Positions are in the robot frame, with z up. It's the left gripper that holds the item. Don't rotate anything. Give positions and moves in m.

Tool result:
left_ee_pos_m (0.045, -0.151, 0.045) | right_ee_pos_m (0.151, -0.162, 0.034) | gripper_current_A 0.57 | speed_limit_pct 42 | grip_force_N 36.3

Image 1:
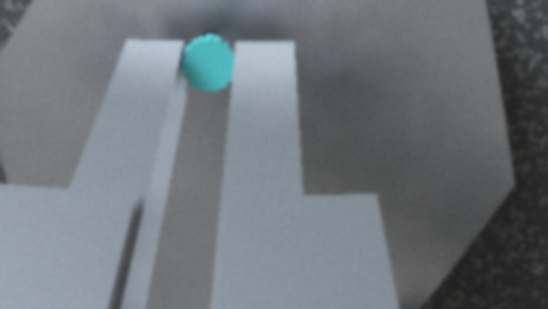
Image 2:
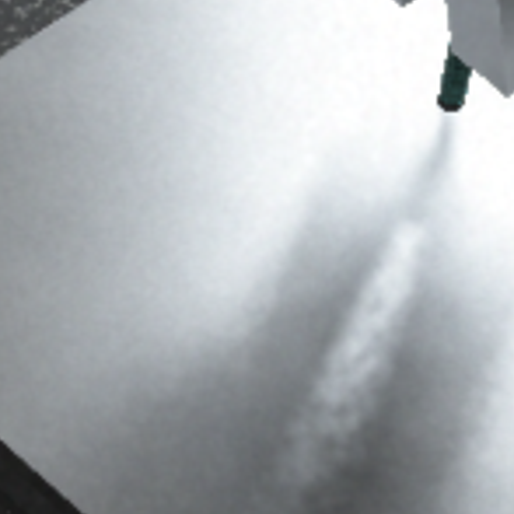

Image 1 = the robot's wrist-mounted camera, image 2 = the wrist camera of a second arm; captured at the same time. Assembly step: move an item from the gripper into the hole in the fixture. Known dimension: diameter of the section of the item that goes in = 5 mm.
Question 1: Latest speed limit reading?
42%

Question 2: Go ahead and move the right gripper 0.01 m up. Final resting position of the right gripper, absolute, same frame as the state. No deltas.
(0.151, -0.162, 0.044)

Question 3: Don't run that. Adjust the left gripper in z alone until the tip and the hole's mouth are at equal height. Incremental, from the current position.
(0.000, 0.000, -0.002)
